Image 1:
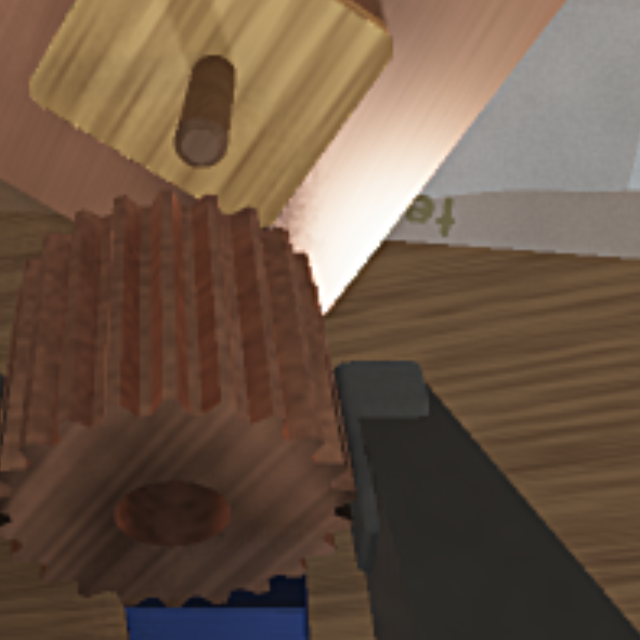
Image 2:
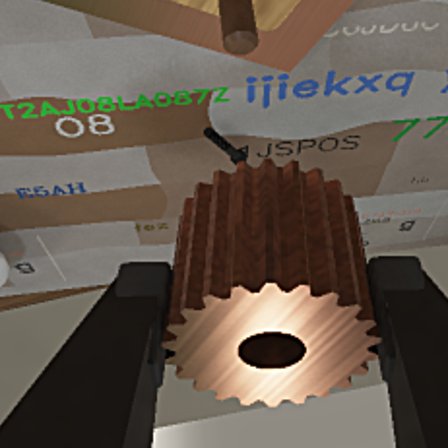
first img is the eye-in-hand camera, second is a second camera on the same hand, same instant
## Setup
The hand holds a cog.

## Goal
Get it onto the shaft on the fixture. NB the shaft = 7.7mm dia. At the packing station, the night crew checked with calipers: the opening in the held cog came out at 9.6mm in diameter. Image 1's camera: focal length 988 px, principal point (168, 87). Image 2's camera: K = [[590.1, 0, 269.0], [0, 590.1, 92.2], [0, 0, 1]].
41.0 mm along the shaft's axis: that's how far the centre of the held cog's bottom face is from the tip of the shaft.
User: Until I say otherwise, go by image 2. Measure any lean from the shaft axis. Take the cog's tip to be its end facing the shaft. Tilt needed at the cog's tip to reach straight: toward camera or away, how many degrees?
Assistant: Toward, 17.3°
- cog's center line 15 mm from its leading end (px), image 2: (270, 301)
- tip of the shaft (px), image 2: (241, 47)
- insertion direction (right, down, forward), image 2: [-0.13, -0.79, 0.60]
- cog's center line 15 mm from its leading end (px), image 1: (170, 431)
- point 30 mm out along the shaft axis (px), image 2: (259, 169)
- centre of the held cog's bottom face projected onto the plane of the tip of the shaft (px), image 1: (197, 148)
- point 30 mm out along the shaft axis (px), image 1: (181, 248)
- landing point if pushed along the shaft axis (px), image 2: (243, 46)
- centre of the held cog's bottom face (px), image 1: (167, 302)
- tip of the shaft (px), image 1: (200, 146)
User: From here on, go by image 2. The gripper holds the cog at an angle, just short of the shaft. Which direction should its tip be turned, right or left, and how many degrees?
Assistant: Left, 5.4 degrees
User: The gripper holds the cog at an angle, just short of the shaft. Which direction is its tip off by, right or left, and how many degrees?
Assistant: Right, 5.4 degrees
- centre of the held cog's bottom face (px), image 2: (269, 224)
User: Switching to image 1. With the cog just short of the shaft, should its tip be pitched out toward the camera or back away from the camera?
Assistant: Back away from the camera
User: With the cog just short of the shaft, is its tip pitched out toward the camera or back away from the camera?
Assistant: Out toward the camera
